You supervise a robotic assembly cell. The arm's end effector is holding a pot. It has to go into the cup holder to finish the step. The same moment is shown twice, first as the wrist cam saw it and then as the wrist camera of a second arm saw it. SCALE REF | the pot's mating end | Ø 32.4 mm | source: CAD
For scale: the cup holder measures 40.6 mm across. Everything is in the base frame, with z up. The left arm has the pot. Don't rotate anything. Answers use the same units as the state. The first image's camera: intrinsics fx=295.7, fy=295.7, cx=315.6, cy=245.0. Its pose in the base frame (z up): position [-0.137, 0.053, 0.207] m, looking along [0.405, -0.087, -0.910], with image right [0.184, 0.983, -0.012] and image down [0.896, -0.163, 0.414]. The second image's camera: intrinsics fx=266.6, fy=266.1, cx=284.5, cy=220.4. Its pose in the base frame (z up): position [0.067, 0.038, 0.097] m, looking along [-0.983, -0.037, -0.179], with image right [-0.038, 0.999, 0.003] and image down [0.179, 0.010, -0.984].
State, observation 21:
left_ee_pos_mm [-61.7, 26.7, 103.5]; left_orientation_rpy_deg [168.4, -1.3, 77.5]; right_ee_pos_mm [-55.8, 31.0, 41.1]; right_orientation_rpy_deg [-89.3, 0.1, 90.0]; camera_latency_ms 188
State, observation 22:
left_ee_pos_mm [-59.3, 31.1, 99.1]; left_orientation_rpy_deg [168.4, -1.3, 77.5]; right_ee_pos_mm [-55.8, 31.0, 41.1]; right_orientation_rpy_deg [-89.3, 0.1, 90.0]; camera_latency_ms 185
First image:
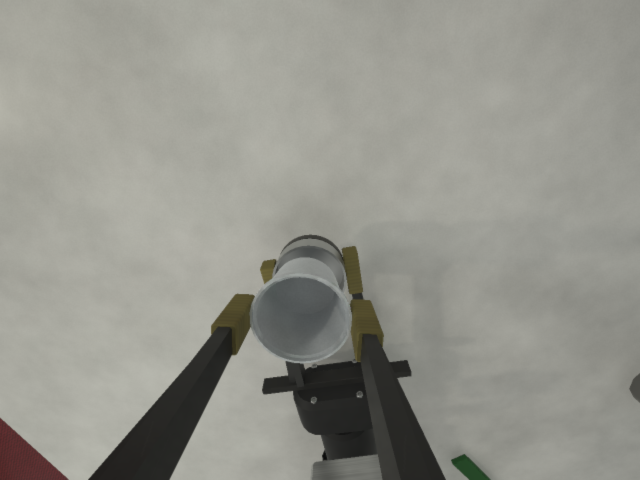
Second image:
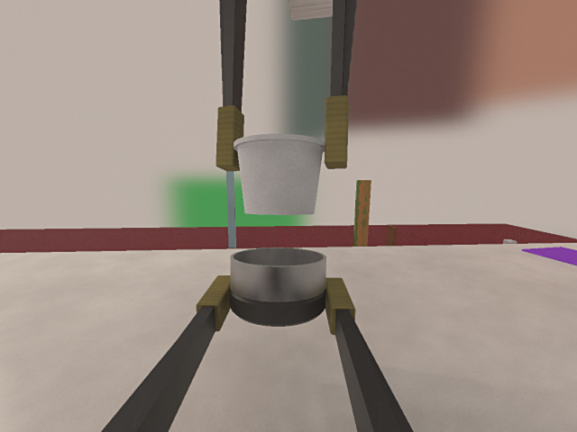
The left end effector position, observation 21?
[-61.7, 26.7, 103.5]

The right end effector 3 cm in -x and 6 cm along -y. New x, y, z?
[-85.8, -29.0, 41.1]
